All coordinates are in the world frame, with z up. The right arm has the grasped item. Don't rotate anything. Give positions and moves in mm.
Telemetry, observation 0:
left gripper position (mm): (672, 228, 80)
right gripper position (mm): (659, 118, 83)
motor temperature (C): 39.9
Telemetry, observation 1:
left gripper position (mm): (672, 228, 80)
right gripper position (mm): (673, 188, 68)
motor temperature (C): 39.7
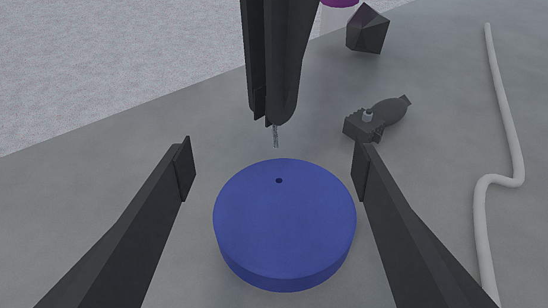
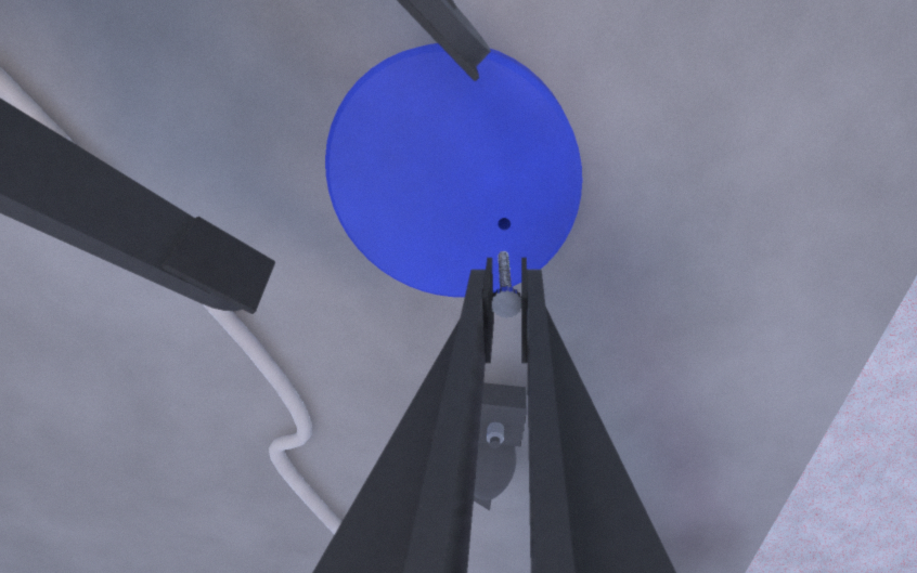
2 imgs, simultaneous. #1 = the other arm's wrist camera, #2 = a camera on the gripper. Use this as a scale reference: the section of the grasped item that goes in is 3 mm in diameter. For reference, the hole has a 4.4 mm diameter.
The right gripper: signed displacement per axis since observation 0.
(14, 70, -15)
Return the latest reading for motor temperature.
39.7 C
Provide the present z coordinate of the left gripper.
80 mm
